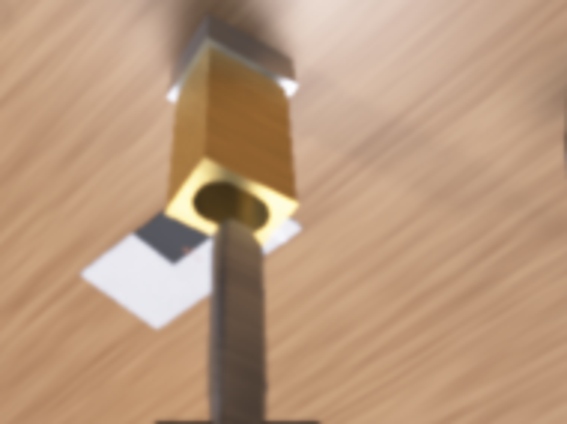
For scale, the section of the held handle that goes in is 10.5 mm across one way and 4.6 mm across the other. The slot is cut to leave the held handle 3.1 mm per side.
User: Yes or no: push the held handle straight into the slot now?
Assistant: Yes. It's lined up and straight, so guide it straight in.
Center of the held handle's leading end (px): (237, 228)
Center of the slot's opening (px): (231, 208)
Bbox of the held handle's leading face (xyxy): [222, 219, 252, 237]
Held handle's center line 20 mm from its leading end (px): (237, 302)
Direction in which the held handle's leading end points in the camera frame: [0.00, -0.64, 0.77]
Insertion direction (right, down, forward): [0.00, -0.63, 0.77]
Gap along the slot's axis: 8.7 mm
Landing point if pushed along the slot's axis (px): (237, 200)
